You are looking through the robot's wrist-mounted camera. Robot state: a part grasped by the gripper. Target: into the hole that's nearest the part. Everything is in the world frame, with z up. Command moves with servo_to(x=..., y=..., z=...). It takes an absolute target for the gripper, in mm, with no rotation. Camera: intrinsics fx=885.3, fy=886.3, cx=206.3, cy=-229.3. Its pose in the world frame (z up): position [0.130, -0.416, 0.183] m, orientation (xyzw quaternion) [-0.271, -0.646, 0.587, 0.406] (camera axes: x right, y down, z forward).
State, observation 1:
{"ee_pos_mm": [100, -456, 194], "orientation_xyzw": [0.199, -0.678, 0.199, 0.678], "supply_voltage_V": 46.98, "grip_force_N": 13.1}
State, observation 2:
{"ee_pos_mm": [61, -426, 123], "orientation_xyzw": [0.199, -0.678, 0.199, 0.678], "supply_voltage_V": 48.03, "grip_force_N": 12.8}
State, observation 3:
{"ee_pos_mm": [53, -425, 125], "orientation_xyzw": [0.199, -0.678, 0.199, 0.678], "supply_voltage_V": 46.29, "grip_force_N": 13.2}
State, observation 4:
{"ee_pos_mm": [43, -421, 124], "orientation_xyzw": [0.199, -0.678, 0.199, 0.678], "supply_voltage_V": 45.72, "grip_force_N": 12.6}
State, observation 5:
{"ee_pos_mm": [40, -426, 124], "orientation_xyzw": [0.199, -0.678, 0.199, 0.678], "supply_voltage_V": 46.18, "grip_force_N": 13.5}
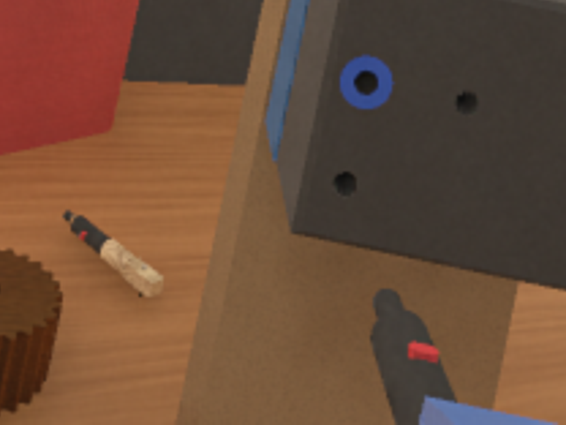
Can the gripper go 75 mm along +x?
servo_to(x=115, y=-426, z=124)
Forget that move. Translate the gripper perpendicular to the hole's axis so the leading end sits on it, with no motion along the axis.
servo_to(x=38, y=-423, z=120)
